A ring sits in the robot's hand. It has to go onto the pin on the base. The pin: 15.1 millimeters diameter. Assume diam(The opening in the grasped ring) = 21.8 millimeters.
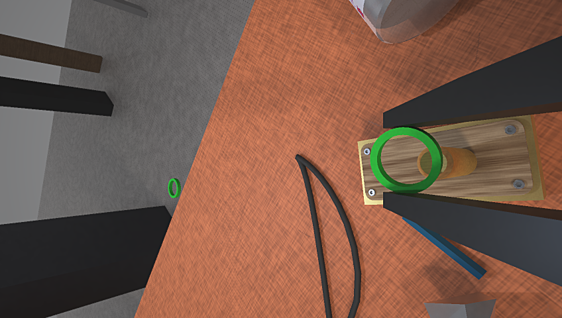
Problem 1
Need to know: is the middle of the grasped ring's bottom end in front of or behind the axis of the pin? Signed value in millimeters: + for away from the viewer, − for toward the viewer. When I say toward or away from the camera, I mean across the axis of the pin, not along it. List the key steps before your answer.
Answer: Leading end at (406, 158), pin at (433, 162)
Gap along the axis ≈ 12.8 mm
Pushed straight on, it lands at (417, 158)
Its miss has a component of 15.9 px away from the viewer
Scale that way ≈ 2.36 px/mm
Offset = 15.9 / 2.36 = 6.7 mm
Answer: 6.7
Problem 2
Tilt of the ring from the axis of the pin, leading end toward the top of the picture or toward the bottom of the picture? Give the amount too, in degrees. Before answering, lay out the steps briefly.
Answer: Leading end at (406, 158)
10 mm back along its center line: (399, 163)
If it were straight, that would be at (396, 158)
The difference has a component of 5.0 px toward the bottom of the picture
At about 2.52 px/mm, that's 5.0 / 2.52 = 2.0 mm
Its tail end leans asin(2.0 / 10) = 12° that way, so its leading end points toward the top of the picture
Answer: Up, 12°
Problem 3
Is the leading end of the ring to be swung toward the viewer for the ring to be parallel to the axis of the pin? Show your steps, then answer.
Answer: Leading end at (406, 158)
10 mm back along its center line: (399, 163)
If it were straight, that would be at (396, 158)
The difference has a component of 2.2 px toward the viewer
At about 2.5 px/mm, that's 2.2 / 2.5 = 0.9 mm
Its tail end leans asin(0.9 / 10) = 5° that way, so its leading end points away from the viewer
Answer: Yes
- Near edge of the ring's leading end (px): (443, 157)
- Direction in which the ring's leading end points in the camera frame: [0.59, -0.20, 0.78]
